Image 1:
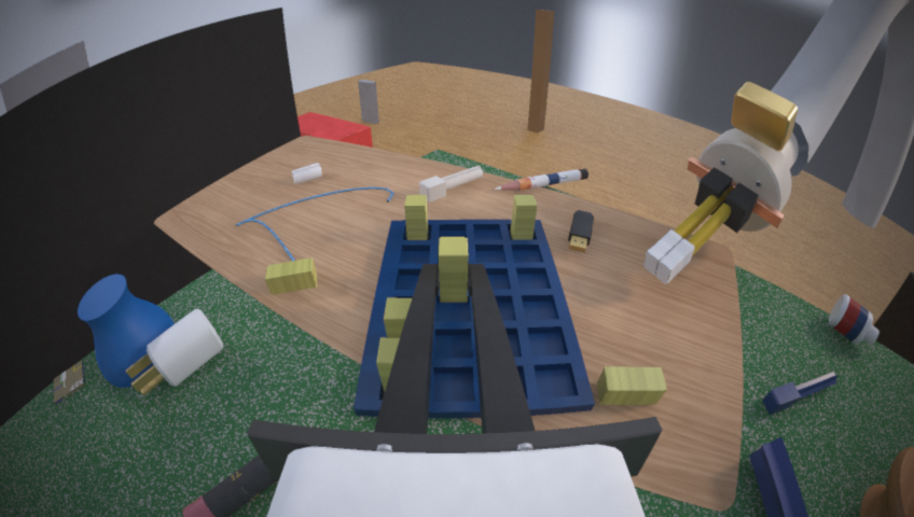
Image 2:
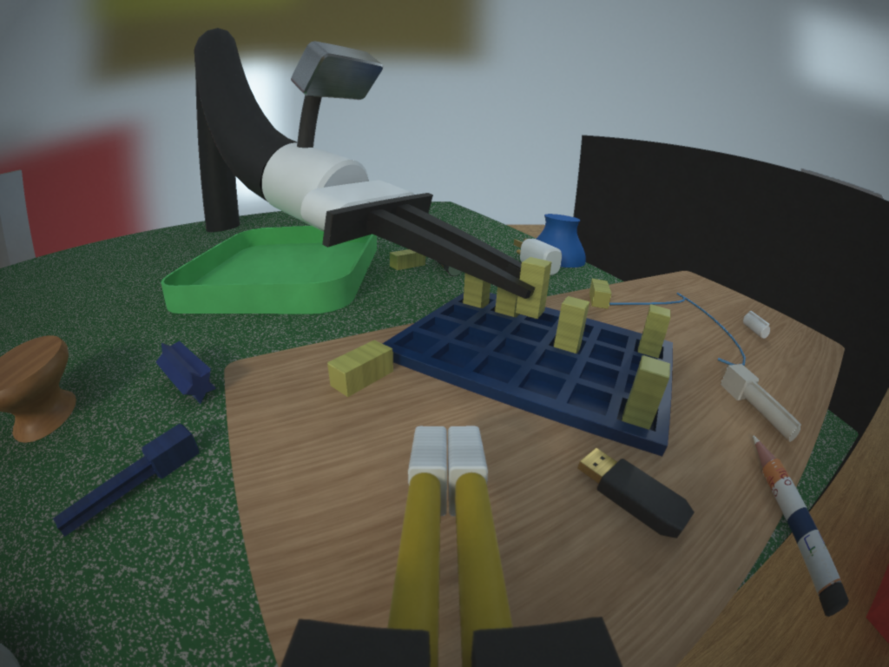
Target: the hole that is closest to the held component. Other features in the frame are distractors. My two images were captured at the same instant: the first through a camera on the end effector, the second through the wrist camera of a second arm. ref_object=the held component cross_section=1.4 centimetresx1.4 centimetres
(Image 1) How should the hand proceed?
It's lined up and straight, so guide it straight in.
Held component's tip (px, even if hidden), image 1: (453, 293)
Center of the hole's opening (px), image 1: (452, 308)
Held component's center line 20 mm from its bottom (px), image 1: (453, 265)
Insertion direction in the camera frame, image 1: [0.00, 0.78, 0.63]
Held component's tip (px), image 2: (530, 312)
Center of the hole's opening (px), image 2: (530, 332)
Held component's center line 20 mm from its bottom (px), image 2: (534, 281)
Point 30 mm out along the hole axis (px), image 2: (536, 287)
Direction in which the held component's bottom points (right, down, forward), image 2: [-0.04, 0.89, 0.46]
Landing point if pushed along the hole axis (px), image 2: (527, 331)
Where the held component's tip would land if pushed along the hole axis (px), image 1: (453, 310)
